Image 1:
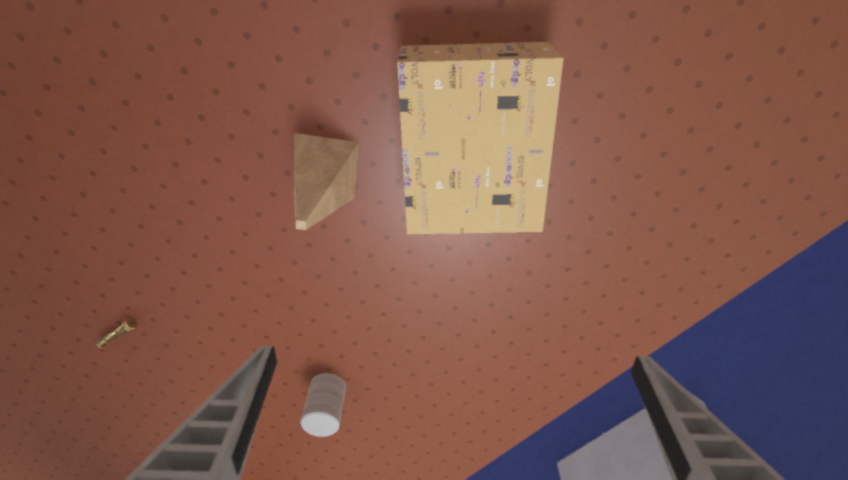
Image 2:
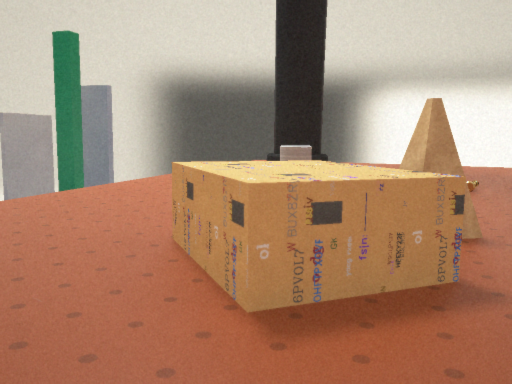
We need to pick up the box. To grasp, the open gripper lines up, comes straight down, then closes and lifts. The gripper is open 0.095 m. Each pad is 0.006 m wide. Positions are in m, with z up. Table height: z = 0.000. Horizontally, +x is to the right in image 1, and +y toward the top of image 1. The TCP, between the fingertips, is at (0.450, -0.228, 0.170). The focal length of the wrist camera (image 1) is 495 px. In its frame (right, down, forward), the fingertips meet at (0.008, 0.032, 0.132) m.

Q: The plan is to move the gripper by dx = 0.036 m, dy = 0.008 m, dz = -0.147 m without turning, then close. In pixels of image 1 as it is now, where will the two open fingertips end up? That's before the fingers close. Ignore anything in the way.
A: (421, 128) and (609, 134)

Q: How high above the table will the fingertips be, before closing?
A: 0.024 m

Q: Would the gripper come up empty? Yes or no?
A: Yes

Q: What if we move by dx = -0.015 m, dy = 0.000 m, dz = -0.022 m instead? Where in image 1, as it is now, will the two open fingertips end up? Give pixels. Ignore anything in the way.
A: (245, 302) and (558, 310)

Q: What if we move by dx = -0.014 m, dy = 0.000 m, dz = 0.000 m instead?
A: (223, 354) and (580, 363)

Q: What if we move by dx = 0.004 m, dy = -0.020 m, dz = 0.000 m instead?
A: (302, 403) and (632, 412)

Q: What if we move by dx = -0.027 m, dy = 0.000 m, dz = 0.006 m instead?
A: (165, 371) and (536, 381)
